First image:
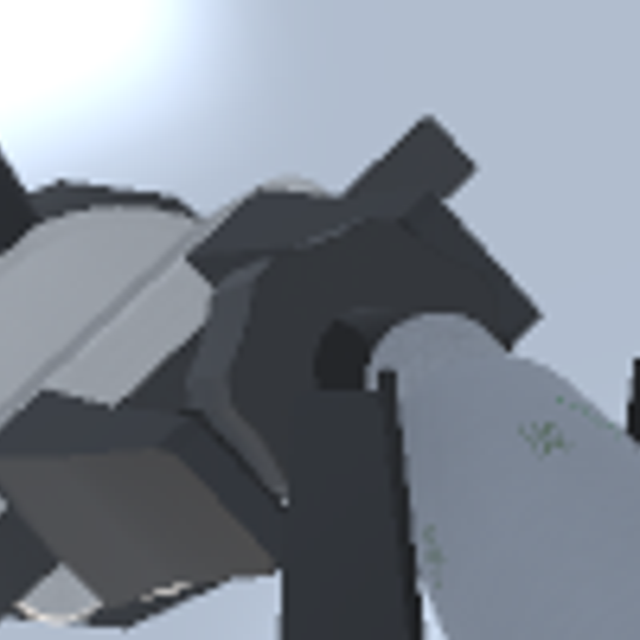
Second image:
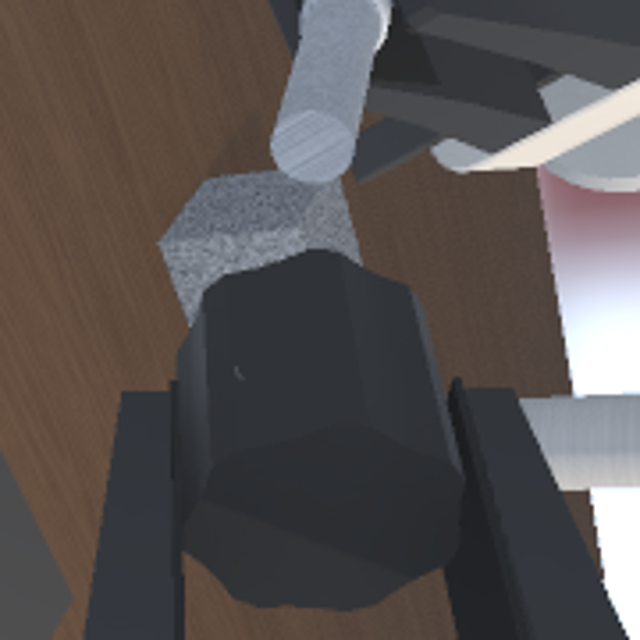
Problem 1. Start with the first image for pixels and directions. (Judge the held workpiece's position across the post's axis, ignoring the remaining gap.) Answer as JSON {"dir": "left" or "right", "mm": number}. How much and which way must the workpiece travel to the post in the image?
{"dir": "right", "mm": 2}
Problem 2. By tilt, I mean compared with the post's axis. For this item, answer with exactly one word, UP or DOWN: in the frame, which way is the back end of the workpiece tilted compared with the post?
DOWN
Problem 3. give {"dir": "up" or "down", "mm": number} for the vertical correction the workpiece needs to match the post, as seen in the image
{"dir": "up", "mm": 3}
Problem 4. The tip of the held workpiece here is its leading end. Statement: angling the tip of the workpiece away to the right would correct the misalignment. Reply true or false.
false
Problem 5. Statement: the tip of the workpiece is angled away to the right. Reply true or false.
true
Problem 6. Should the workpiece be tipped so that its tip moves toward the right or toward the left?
Its tip should move toward the left.
